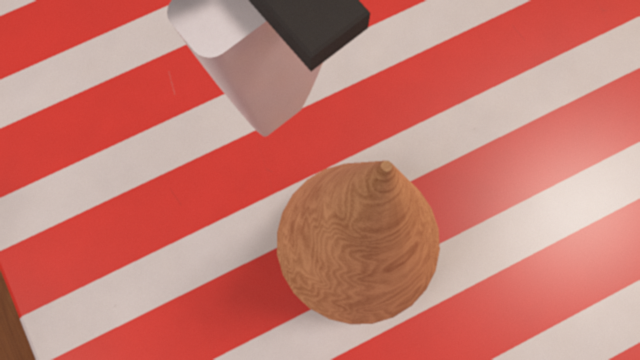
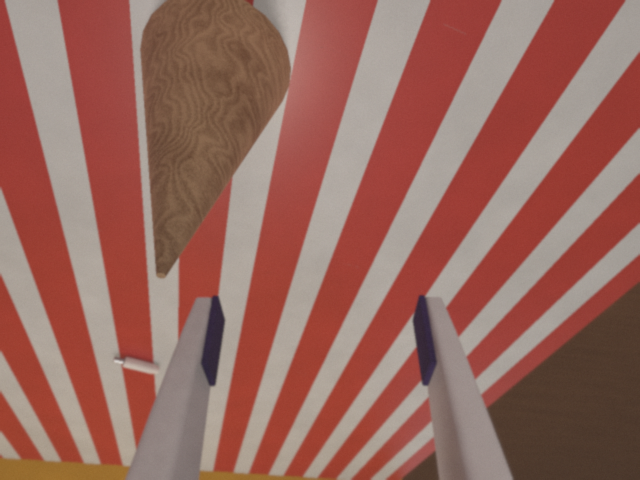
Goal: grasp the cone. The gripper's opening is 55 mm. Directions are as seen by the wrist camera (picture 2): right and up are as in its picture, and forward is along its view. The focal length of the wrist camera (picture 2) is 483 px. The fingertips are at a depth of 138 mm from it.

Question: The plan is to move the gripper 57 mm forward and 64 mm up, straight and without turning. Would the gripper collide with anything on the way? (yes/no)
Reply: no

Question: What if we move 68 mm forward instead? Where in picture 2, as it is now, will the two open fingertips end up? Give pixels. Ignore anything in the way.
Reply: (254, 285) and (383, 285)

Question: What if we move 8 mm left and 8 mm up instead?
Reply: (195, 278) and (388, 278)

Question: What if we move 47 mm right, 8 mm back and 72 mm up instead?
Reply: (391, 42) and (595, 42)

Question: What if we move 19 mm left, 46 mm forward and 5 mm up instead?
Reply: (196, 277) and (341, 277)
